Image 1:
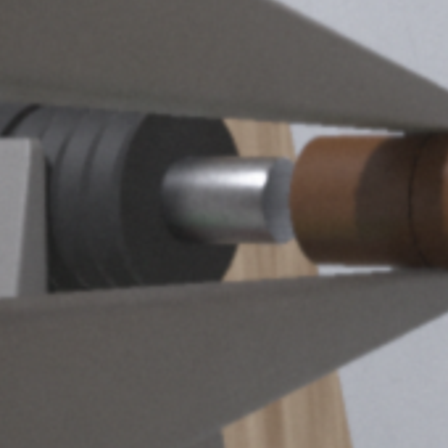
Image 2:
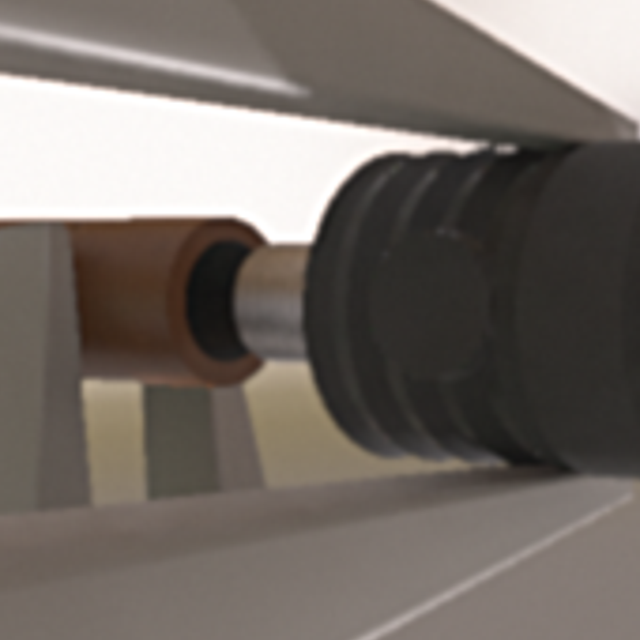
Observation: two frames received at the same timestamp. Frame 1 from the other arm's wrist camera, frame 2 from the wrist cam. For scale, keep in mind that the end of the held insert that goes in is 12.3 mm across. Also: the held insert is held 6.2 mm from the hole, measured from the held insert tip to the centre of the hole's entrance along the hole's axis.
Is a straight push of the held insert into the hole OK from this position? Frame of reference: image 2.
Yes. It's lined up and straight, so push it straight in.
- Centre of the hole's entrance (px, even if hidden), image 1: (323, 200)
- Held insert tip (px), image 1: (284, 200)
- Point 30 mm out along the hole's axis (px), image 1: (145, 199)
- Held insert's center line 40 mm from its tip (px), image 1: (58, 199)
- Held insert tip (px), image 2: (274, 301)
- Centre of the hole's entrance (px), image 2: (228, 300)
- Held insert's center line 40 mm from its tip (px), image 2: (611, 308)
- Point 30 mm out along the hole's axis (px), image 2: (465, 305)
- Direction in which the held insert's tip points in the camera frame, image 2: [-0.85, 0.00, 0.53]
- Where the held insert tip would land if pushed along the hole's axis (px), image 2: (228, 300)
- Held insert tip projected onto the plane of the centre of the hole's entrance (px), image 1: (323, 200)

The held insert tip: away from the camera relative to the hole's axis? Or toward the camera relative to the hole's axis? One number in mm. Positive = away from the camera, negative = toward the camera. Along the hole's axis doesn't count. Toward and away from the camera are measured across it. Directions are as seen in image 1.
0
